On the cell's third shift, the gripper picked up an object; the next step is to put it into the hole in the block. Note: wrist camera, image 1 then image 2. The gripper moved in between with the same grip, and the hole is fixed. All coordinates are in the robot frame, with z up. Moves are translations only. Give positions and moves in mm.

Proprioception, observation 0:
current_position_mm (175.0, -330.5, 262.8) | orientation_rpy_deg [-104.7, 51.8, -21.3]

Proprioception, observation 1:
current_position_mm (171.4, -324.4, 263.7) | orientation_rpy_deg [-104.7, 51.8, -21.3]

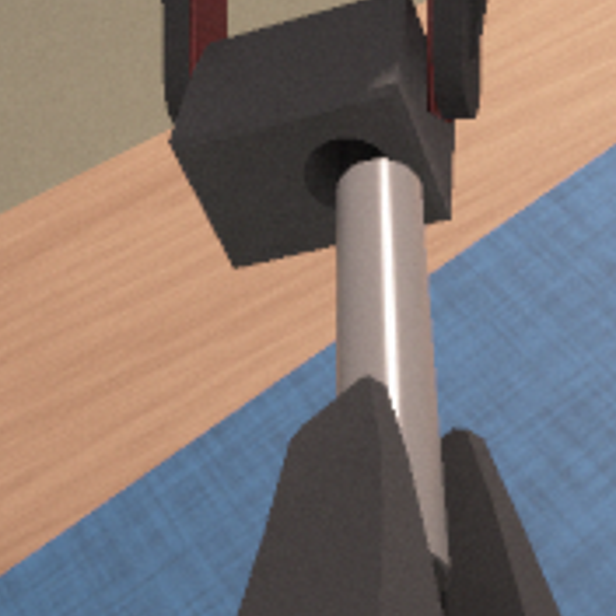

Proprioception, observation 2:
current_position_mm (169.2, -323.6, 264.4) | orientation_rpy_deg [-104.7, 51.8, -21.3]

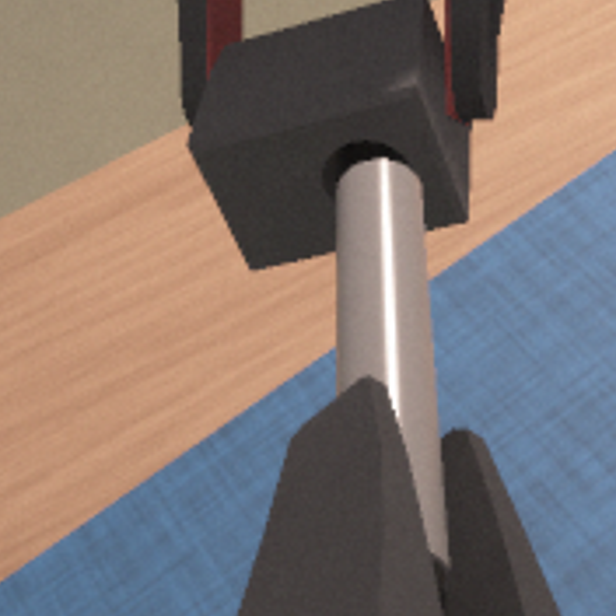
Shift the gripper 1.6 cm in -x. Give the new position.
(153.2, -323.6, 264.4)

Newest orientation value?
[-104.7, 51.8, -21.3]
